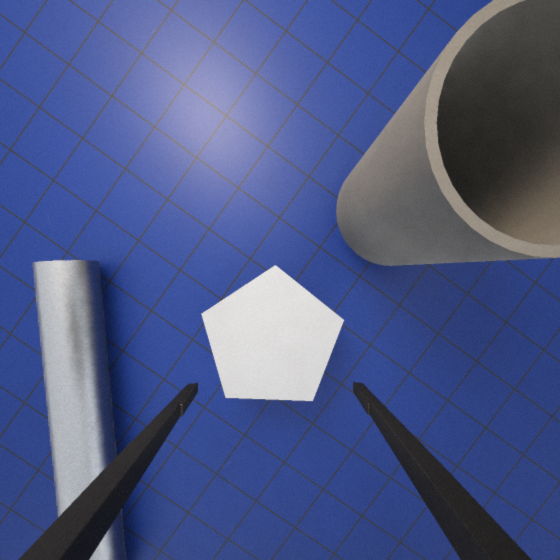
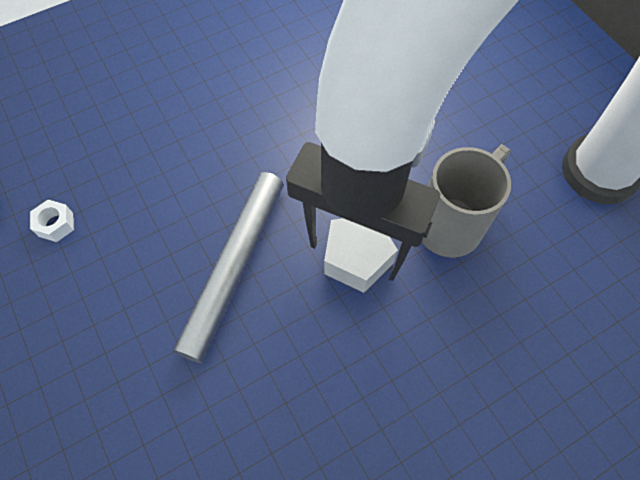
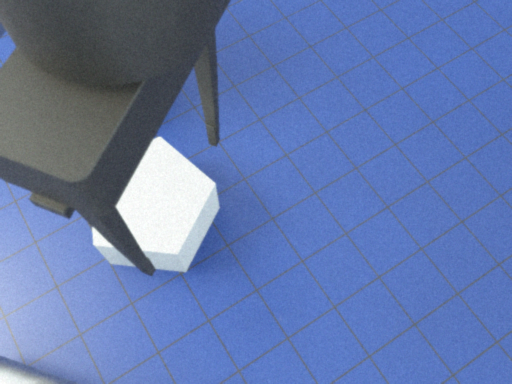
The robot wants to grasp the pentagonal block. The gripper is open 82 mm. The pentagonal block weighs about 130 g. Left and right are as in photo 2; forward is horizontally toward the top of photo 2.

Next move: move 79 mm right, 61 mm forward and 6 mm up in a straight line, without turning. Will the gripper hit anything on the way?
Yes.
